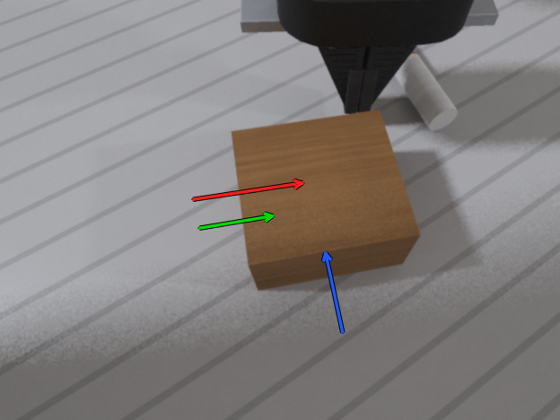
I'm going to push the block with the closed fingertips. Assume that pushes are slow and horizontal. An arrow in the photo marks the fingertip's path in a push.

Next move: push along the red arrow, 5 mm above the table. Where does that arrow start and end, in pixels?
From (193, 199) to (302, 183)

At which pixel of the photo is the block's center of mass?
(319, 199)

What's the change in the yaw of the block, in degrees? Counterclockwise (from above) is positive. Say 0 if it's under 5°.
-27
